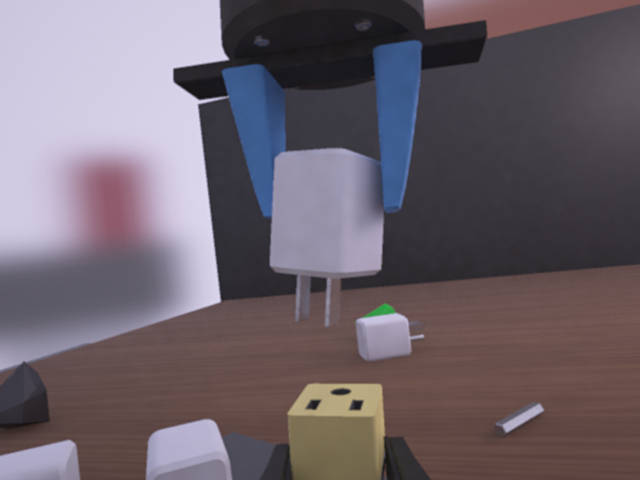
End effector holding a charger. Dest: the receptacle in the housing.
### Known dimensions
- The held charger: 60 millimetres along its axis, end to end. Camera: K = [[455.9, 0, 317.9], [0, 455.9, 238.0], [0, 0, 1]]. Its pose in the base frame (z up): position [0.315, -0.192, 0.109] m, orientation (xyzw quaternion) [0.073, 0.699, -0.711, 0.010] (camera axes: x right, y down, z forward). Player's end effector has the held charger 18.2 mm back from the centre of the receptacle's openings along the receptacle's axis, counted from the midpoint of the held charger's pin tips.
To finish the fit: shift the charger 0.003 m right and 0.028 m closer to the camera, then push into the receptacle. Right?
Not yet. Tilt the charger's rear end 6° left, pivoting on its tip. Roll it 22° counterclockwise, as seen from its rear end. Then make that move, and push it straight in.
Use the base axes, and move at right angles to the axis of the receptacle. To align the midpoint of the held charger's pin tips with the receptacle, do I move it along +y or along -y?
+y
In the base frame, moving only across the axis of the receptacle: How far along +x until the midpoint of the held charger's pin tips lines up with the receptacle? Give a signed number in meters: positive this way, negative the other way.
0.000
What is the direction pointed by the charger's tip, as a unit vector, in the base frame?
[0.16, -0.04, -0.99]
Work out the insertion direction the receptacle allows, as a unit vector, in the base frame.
[0.05, -0.02, -1.00]
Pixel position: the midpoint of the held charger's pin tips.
(324, 321)
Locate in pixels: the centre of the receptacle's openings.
(337, 398)
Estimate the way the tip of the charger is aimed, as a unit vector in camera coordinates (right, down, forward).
[-0.05, 1.00, 0.01]
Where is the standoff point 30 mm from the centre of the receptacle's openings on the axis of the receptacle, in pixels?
(331, 299)
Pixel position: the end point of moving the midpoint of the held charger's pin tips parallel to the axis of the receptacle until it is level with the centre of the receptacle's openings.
(327, 371)
